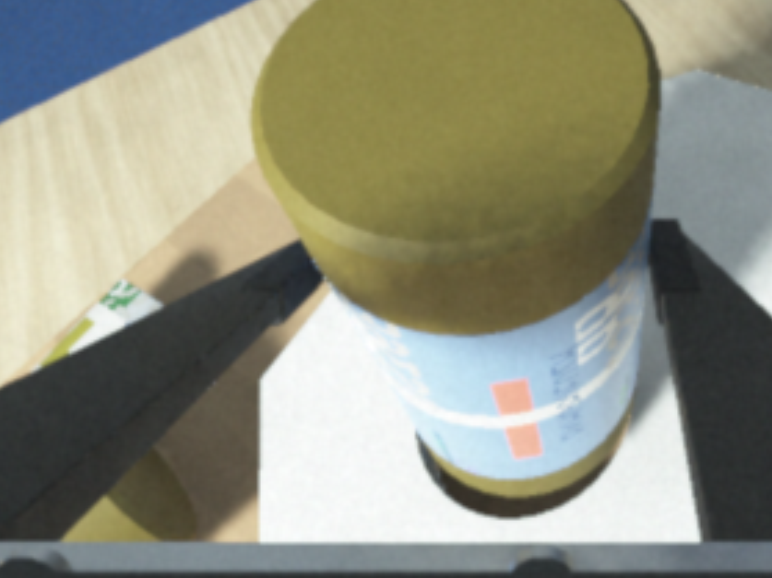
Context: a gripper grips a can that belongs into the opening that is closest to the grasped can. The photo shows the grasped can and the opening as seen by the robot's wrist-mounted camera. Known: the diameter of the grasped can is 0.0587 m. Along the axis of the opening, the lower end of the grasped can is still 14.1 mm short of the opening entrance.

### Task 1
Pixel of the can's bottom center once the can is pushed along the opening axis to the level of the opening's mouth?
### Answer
(537, 400)
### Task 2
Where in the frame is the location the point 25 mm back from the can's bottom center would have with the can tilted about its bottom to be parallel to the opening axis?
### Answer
(499, 338)
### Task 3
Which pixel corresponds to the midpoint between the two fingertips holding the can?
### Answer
(501, 234)
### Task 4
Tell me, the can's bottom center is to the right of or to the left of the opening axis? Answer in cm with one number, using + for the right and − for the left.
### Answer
0.43
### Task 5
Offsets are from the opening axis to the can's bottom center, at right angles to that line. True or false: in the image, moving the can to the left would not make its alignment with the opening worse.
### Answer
True
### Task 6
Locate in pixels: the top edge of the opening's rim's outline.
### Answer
(528, 301)
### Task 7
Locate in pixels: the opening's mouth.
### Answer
(522, 401)
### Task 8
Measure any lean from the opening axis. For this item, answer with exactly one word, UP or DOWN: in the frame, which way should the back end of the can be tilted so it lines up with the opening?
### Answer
UP
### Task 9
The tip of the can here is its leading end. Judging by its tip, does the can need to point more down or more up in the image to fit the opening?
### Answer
down
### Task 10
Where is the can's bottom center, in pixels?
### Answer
(524, 380)
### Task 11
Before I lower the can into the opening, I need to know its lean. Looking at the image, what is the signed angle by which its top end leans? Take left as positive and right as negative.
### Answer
-9.8°
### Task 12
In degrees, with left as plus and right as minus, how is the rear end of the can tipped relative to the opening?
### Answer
-9.8°
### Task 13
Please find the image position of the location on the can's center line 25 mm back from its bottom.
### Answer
(516, 343)
